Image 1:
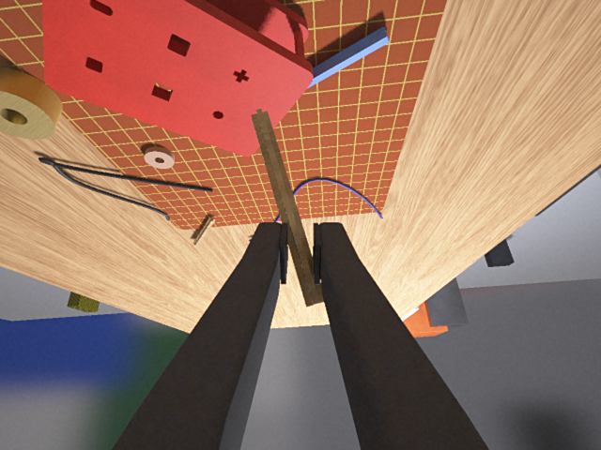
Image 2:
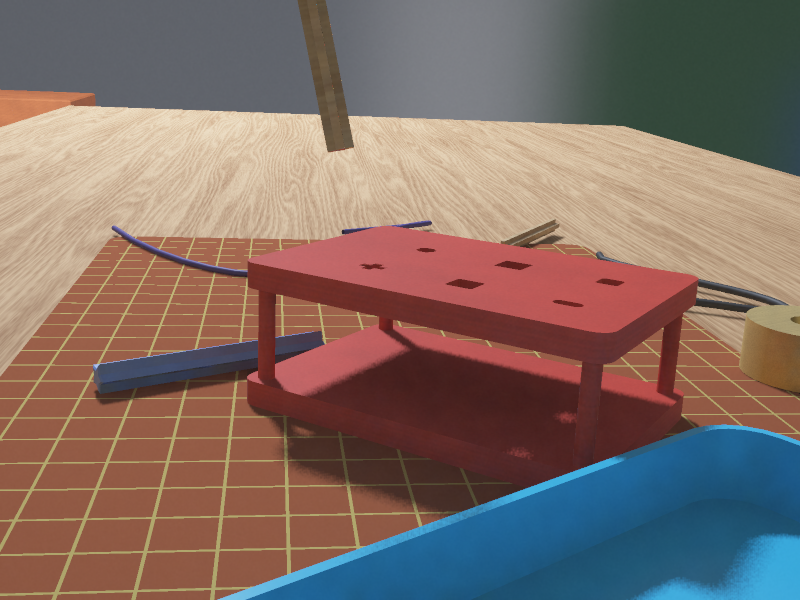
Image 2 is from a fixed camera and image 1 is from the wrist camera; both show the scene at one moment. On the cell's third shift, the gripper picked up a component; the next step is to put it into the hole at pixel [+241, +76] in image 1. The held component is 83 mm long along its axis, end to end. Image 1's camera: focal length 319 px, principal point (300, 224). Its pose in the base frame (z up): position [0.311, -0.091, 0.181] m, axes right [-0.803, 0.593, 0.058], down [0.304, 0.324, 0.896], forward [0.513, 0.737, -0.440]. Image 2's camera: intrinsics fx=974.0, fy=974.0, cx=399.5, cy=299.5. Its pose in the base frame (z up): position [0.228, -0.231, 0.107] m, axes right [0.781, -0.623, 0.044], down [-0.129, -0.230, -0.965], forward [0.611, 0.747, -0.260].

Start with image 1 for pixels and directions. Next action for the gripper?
Swing the component's tail end 14 deg left and 7 deg to the near side, pivoting on its tip. Twist it 35 deg clockwise, as seen from its tail end. Shift the component 9 mm left and 9 mm to the far side. Then guide it straight in.

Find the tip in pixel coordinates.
(259, 114)

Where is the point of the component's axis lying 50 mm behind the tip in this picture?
(291, 220)

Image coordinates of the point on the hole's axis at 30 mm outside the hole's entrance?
(239, 121)

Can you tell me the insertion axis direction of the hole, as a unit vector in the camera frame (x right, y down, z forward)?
[-0.06, -0.90, 0.44]

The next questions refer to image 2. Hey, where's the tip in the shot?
(341, 150)

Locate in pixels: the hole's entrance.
(372, 266)

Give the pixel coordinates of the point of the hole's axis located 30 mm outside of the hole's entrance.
(376, 161)

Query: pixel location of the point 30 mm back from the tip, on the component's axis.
(319, 37)

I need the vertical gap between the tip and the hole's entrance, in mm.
34 mm

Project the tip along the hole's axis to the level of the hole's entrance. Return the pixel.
(337, 271)

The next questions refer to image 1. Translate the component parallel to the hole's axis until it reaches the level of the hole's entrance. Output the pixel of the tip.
(259, 61)
